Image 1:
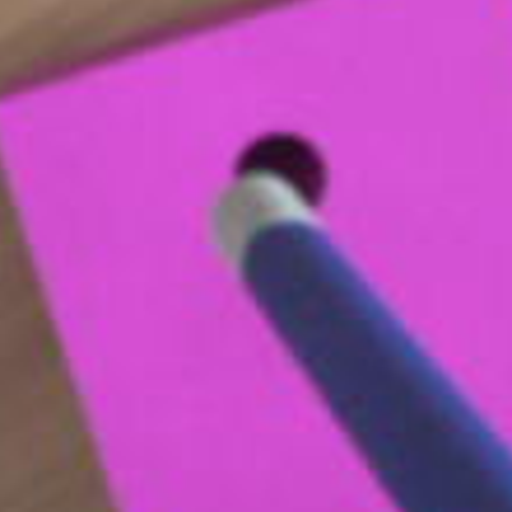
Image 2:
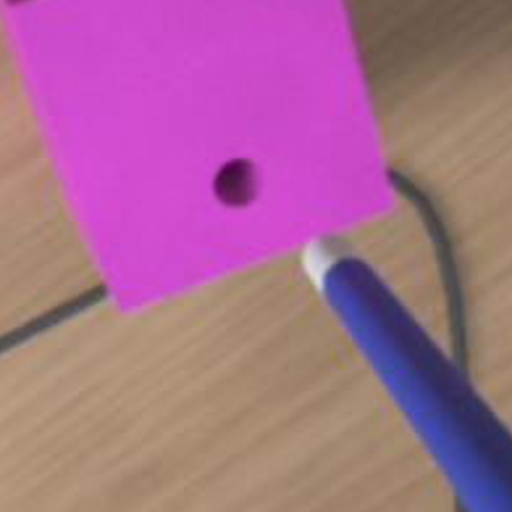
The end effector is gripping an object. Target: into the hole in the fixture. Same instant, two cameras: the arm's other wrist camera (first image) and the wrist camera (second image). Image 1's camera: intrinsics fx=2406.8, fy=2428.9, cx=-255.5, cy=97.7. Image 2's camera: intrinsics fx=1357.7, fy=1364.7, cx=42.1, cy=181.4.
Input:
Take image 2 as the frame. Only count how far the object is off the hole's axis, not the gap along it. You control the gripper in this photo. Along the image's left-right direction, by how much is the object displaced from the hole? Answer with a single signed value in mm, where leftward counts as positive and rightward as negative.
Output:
-4 mm

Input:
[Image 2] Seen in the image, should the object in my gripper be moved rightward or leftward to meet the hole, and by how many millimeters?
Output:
Leftward, 4 mm

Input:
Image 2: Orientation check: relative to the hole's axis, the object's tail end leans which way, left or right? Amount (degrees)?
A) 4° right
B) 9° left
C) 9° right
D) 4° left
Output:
B

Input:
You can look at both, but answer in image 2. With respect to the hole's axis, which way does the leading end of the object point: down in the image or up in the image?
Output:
down
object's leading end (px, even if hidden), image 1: [251, 216]
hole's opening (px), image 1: [280, 177]
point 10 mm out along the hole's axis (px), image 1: [286, 188]
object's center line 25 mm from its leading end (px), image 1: [321, 308]
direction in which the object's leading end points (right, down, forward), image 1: [0.00, -0.22, 0.98]
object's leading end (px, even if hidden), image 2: [327, 255]
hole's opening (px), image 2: [238, 182]
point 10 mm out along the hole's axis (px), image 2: [256, 205]
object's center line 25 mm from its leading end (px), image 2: [367, 308]
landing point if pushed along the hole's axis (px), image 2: [262, 180]
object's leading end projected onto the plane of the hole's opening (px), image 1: [236, 177]
